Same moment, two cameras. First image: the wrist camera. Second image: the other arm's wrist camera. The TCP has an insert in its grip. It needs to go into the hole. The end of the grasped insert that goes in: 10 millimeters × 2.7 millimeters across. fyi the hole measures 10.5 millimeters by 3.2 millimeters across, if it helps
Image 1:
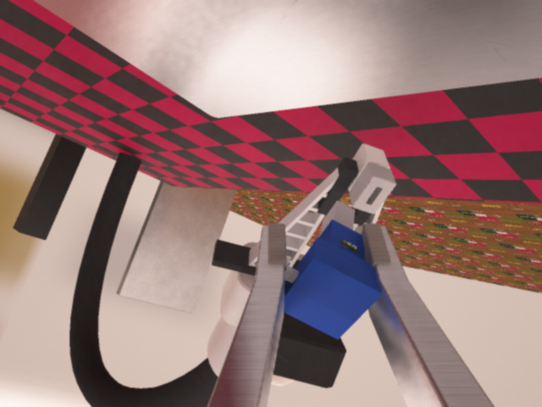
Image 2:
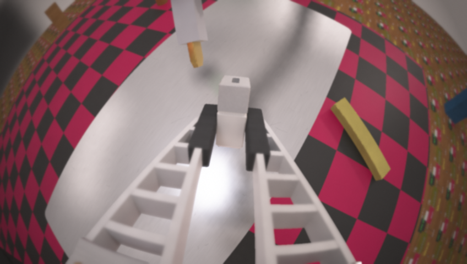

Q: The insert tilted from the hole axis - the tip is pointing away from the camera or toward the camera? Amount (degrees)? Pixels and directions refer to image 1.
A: away, 10°
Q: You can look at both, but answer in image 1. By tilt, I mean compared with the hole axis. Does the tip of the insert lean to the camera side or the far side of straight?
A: It leans to the far side, by 10°.
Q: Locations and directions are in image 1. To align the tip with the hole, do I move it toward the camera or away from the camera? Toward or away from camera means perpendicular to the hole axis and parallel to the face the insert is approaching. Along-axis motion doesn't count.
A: away
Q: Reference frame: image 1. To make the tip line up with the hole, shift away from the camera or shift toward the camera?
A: away
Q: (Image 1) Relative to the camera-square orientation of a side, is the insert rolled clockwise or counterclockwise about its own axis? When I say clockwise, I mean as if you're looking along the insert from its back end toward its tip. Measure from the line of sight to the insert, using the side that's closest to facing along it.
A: clockwise
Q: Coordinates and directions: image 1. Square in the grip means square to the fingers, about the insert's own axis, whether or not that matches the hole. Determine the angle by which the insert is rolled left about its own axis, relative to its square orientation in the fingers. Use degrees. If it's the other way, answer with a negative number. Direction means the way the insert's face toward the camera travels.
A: -25
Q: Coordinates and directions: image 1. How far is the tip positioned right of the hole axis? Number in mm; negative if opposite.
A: -15
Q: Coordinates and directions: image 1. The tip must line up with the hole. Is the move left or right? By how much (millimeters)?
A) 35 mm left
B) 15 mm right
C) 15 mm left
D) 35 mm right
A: B
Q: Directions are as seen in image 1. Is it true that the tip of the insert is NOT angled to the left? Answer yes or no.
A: yes
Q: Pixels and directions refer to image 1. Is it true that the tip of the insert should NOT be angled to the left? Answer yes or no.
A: no
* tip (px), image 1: (340, 202)
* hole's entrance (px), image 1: (374, 196)
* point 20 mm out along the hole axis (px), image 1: (383, 226)
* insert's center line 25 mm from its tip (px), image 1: (335, 236)
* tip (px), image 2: (198, 66)
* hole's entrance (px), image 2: (235, 80)
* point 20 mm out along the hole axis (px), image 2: (240, 34)
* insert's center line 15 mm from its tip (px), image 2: (191, 30)
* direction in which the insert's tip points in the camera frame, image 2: [0.15, 0.89, 0.44]
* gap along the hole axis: 6 mm
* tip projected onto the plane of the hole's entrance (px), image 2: (198, 79)
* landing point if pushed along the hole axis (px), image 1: (338, 194)
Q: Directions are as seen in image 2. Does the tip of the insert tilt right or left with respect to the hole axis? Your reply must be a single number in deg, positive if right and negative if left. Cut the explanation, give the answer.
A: 13
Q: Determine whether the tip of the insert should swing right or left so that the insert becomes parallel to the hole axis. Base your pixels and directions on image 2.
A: left
